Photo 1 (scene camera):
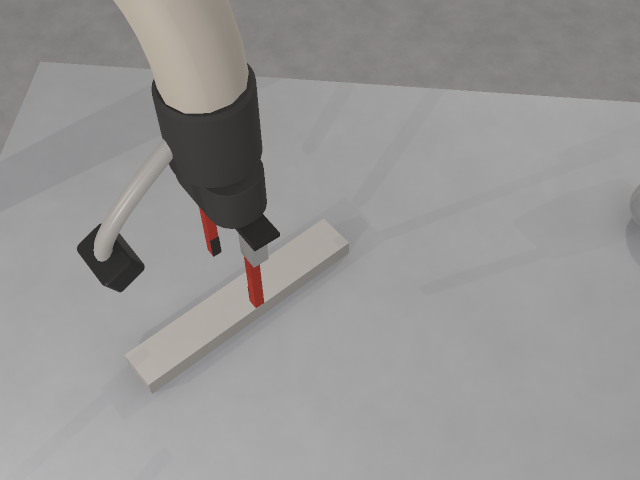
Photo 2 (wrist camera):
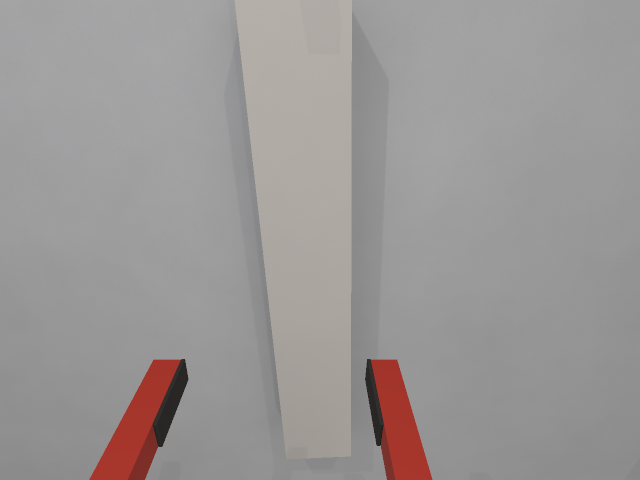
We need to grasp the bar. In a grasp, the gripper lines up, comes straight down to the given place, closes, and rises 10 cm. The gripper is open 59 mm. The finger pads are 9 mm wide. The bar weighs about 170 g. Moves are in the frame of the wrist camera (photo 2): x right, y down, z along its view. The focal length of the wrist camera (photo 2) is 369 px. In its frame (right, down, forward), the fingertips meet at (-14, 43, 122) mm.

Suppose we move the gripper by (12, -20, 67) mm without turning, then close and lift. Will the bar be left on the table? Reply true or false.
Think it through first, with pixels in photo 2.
Open fingertips: (257, 283) and (372, 284)
Their height above the table: 7 mm
Way in: clear.
The fingers overlap it by 12 mm from their tips.
Width at the pads: 40 mm
Once gripped, the pads press on it head-on.
Weight: about 170 g
Center of mass: (309, 283), 2 mm horizontally from the middle of where it's gripped
The pads can hold that.
Answer: false

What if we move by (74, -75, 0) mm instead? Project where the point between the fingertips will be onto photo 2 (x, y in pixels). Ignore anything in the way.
(502, 142)

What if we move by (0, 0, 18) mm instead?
(282, 352)
